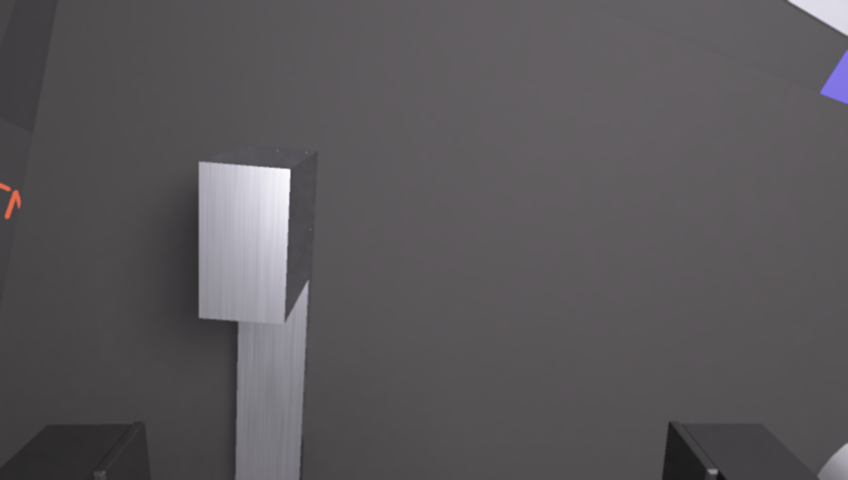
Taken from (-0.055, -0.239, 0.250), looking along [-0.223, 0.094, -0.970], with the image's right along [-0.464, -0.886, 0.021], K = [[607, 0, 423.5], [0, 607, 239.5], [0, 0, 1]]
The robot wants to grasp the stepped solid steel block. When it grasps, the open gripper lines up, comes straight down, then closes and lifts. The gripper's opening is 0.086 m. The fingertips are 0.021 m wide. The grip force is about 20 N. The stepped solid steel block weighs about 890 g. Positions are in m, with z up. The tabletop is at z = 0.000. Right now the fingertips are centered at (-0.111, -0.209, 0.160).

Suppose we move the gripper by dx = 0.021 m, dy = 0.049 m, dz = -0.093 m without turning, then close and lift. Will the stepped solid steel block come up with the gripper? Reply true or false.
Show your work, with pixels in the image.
Open fingertips: (104, 307) and (377, 308)
Their height above the table: 0.066 m
Way in: clear.
Between the pads: nothing. They close 0.008 m short of it.
Answer: false
